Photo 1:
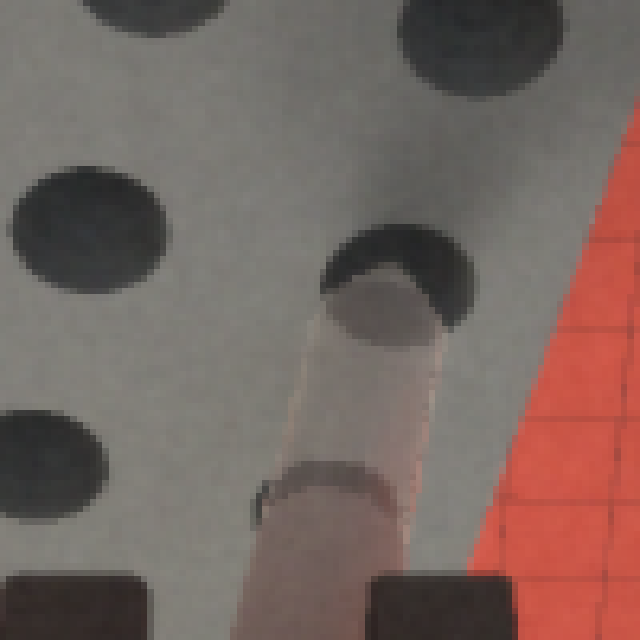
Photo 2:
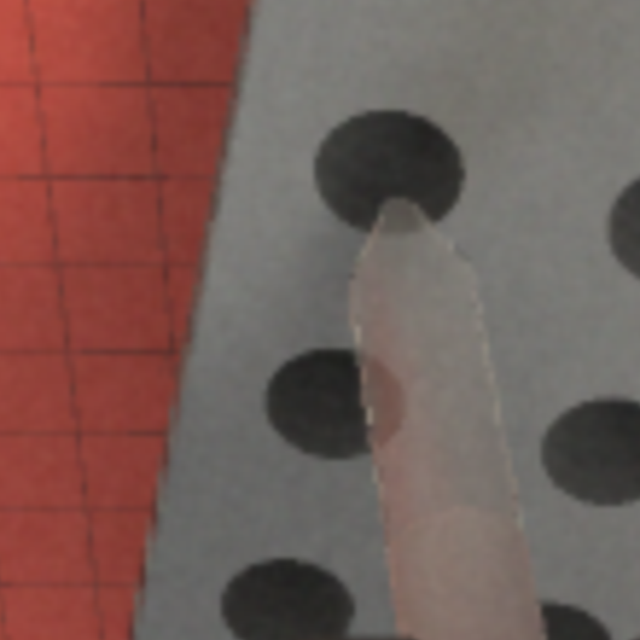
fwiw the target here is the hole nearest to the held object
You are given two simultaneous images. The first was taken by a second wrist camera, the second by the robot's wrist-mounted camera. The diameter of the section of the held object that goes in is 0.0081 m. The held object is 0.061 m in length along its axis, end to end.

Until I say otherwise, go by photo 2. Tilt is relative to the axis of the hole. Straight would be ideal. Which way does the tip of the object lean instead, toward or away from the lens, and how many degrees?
Toward the lens, 7°
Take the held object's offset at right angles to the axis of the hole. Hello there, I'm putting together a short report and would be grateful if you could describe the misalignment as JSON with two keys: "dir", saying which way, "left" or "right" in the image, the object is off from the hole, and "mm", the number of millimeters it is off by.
{"dir": "right", "mm": 0.7}
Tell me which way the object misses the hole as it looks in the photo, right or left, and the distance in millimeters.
Right, 0.7 millimeters
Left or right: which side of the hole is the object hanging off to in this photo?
right
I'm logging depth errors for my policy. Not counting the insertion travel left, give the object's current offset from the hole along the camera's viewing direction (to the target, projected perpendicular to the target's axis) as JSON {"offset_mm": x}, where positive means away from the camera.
{"offset_mm": 1.8}
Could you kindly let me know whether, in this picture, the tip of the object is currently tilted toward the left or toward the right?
The tip is tilted toward the left.
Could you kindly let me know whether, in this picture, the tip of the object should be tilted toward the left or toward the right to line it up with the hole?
The tip should be tilted toward the right.
